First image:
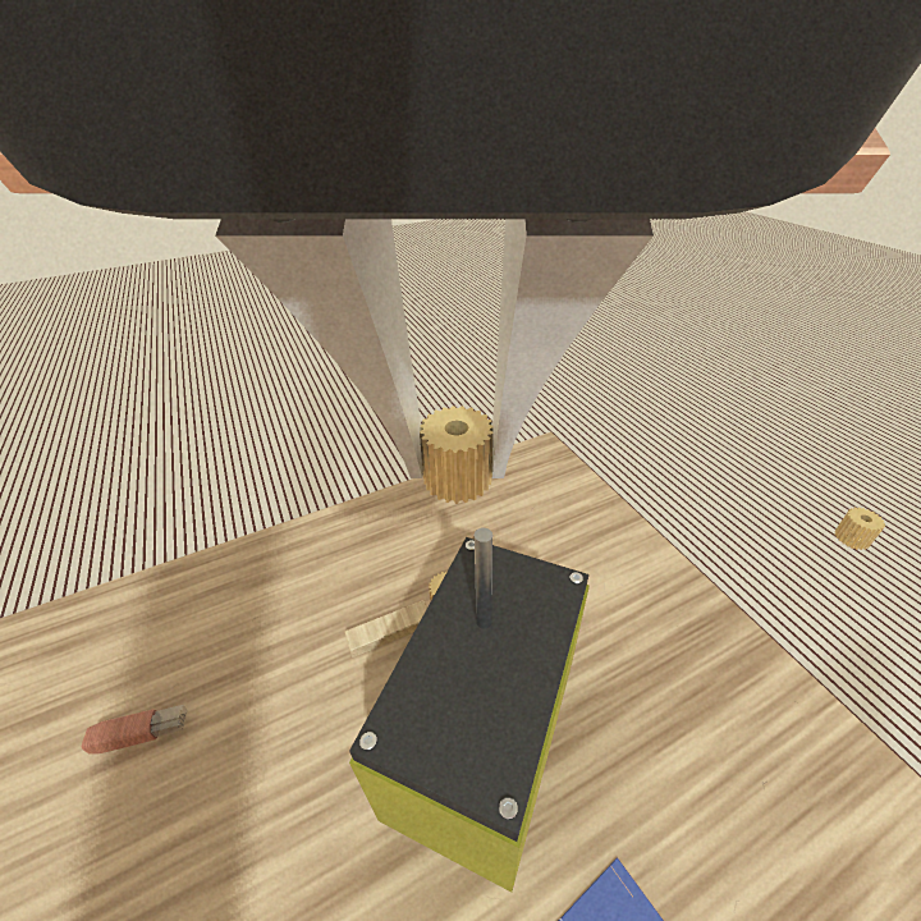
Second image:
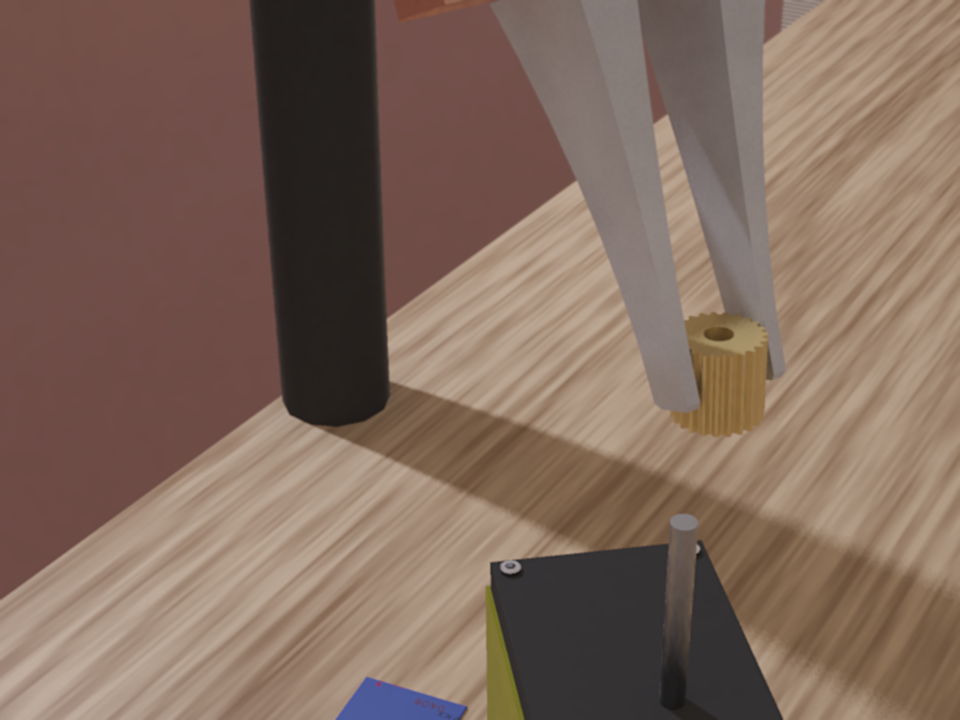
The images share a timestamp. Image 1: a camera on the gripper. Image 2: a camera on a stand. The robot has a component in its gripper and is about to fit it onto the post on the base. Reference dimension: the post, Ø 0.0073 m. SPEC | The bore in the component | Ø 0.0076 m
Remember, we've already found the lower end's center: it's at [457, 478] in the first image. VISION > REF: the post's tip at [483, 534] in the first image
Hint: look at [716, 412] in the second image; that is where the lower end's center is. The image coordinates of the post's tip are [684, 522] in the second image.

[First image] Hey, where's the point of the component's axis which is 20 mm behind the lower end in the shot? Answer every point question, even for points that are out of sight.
[456, 434]

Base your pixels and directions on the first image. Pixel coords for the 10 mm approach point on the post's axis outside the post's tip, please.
[483, 517]

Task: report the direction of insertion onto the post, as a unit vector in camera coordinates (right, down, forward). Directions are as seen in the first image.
[0.02, 0.77, 0.64]

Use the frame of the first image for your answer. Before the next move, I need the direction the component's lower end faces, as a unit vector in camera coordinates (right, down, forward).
[0.00, 0.75, 0.67]

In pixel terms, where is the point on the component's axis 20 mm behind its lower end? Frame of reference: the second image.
[718, 343]

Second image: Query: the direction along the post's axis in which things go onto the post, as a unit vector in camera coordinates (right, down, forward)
[0.01, 0.86, 0.50]

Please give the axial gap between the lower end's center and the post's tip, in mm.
30.2 mm

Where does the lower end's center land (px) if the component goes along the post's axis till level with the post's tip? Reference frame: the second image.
[709, 510]

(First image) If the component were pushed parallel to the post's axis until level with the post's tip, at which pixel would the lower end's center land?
[460, 536]

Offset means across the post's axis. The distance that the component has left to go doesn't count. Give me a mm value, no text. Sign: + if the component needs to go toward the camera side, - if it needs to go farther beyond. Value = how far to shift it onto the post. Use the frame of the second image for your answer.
6.1

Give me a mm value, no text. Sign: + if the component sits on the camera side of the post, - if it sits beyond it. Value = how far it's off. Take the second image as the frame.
-6.1

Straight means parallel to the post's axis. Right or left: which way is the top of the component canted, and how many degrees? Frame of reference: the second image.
Left, 2 degrees

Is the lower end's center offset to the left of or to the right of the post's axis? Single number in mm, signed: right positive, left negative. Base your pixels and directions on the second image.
6.3

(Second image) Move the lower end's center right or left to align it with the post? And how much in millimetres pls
Left, 6.3 mm
